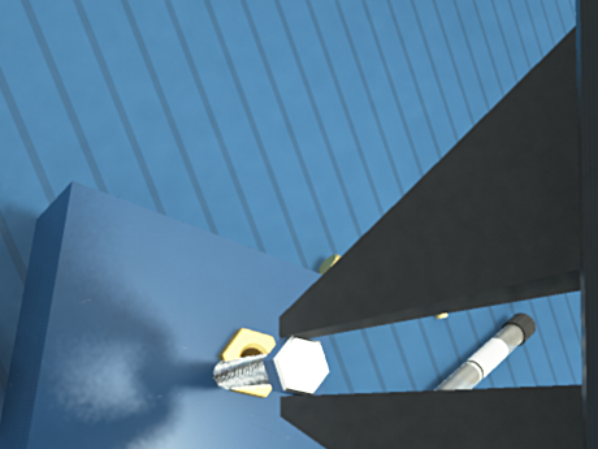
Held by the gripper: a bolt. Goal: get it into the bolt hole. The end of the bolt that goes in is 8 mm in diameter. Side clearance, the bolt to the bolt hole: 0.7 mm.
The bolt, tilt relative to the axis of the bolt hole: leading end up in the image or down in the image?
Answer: Up

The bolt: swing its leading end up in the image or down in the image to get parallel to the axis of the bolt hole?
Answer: Down

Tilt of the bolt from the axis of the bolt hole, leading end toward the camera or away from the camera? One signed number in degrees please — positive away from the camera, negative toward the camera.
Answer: 9.7

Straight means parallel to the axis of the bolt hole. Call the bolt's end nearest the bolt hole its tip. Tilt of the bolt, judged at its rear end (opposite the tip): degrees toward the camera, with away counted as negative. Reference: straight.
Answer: 9.7°

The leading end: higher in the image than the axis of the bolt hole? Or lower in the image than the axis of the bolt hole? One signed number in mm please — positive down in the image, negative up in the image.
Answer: 1.3

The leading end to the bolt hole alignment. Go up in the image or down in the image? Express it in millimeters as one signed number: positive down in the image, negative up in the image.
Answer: -1.3

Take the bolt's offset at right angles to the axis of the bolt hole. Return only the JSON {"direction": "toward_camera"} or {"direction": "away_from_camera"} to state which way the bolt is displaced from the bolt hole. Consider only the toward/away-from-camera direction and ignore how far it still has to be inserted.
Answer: {"direction": "toward_camera"}
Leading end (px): (226, 374)
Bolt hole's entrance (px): (255, 362)
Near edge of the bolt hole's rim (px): (242, 365)
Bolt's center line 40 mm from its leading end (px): (291, 367)
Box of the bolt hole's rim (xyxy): [241, 346, 268, 378]
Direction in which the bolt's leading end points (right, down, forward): [-0.49, 0.02, 0.87]
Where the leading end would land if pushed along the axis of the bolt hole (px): (224, 375)
